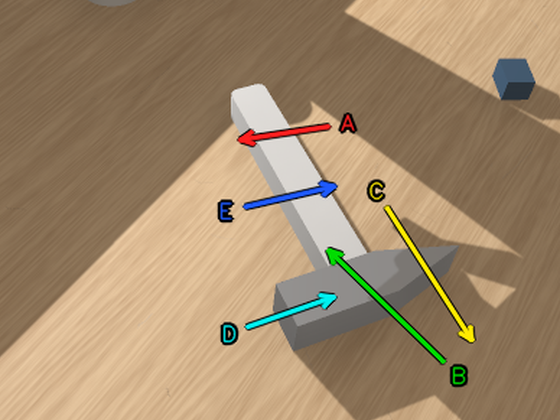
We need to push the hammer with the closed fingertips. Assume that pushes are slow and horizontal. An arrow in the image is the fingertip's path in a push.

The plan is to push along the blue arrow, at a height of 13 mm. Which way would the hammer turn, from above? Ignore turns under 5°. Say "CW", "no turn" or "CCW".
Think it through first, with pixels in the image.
The push goes from [245, 206] to [333, 186].
In the image, it goes mostly right.
The center of mass is at [348, 282].
The push's line passes above the center of mass.
Pushing right, above the center of mass, turns it clockwise.
Answer: CW
